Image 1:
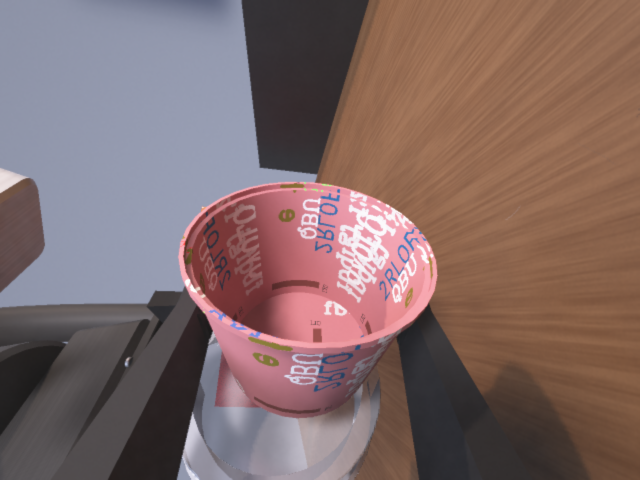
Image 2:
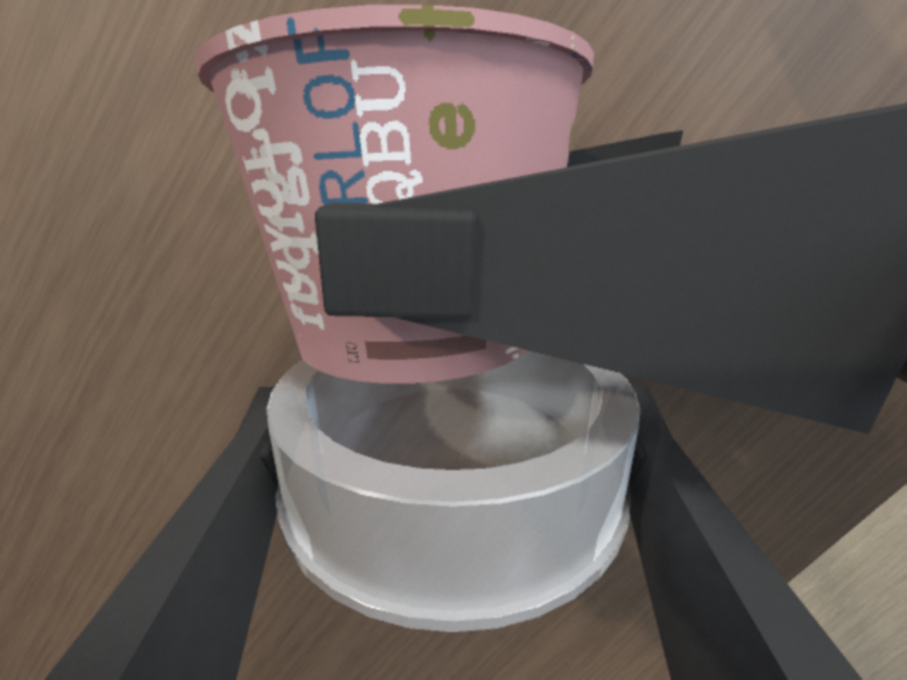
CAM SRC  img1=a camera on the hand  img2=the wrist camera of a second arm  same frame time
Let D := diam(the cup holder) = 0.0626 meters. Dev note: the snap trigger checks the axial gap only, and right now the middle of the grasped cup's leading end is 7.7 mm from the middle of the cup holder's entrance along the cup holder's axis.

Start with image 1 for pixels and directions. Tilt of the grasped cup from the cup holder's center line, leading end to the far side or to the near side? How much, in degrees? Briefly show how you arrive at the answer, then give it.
Leading end at [300, 343]
50 mm back along its center line: [312, 240]
If it were straight, that would be at [306, 244]
The difference has a component of 3.9 px to the far side
At about 2.31 px/mm, that's 3.9 / 2.31 = 1.7 mm
Its tail end leans asin(1.7 / 50) = 2° that way, so its leading end points to the near side
Answer: near side, 2 deg
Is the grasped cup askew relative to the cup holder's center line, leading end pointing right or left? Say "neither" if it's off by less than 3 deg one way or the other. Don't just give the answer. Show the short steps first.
Leading end at [300, 343]
50 mm back along its center line: [312, 240]
If it were straight, that would be at [306, 244]
The difference has a component of 5.7 px right
At about 3.59 px/mm, that's 5.7 / 3.59 = 1.6 mm
Its tail end leans asin(1.6 / 50) = 2° that way, so its leading end points left
Answer: neither
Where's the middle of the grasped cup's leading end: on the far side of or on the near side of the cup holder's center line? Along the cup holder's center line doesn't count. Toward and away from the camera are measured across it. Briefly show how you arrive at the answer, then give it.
Image 1: leading end at [300, 343], cup holder at [280, 372]
Image 2: leading end at [420, 332], cup holder at [453, 376]
Let g be the gap along the axis, d the offset away from image 1's camera, and s the offset to the right in image 1
s ≈ 7.6 mm
In image 1 it looks 9.5 mm out along the axis: 0.45 g + 0.89 d - 0.06 s = 9.5
In image 2 it looks 10.1 mm out along the axis: 0.89 g - 0.02 d + 0.45 s = 10.1
Solving: g = 7.7 mm, d = 7.3 mm
Answer: far side
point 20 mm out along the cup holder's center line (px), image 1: [279, 343]
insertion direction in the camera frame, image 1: [-0.07, 0.77, 0.63]
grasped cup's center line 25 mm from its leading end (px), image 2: [412, 220]
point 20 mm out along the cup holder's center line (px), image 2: [453, 288]
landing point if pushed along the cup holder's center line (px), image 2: [421, 363]
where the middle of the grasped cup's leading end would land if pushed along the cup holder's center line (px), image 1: [300, 354]
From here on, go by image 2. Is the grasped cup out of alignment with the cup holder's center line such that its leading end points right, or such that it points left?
right
